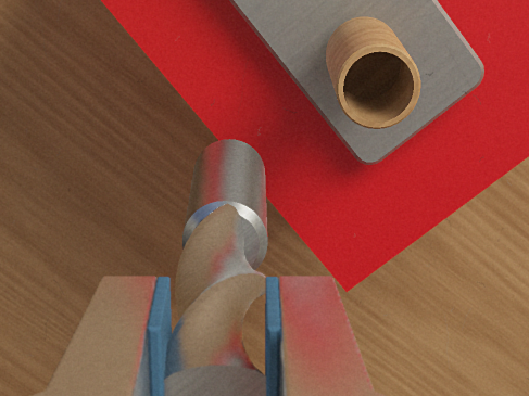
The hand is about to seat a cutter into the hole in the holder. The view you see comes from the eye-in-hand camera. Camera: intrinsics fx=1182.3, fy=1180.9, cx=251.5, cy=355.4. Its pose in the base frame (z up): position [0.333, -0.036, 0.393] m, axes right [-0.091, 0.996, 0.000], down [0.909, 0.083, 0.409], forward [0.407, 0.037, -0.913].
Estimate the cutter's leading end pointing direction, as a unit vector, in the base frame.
[0.00, 0.00, -1.00]
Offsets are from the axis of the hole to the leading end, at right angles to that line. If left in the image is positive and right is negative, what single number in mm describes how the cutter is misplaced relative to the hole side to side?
+28.4 mm
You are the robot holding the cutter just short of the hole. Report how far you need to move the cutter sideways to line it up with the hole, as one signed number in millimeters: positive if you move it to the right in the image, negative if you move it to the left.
+28.4 mm
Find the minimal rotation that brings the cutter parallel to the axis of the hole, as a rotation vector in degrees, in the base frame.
[0, 0, 0]
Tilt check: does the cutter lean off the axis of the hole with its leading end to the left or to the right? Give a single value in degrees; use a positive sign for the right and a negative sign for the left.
0
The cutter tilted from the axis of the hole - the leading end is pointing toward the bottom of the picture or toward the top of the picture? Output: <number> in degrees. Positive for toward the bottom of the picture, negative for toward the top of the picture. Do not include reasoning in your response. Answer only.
0
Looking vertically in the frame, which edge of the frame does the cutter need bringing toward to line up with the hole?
The top edge
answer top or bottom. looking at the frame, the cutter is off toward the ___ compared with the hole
bottom
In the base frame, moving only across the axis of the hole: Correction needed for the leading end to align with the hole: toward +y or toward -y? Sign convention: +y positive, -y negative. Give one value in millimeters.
27.2
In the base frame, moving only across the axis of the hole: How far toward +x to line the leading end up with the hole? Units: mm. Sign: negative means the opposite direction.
-13.9
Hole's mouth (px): (378, 87)
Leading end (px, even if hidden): (229, 172)
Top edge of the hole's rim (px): (380, 51)
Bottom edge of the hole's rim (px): (377, 122)
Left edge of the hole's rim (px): (343, 87)
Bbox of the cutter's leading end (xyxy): [201, 144, 258, 199]
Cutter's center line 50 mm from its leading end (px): (223, 266)
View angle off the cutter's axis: 15°
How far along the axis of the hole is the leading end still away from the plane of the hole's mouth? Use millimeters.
Unclear from nearly end-on: probably 10 to 35 mm. A side view would settle it.
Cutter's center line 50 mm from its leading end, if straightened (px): (223, 266)
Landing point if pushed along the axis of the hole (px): (231, 145)
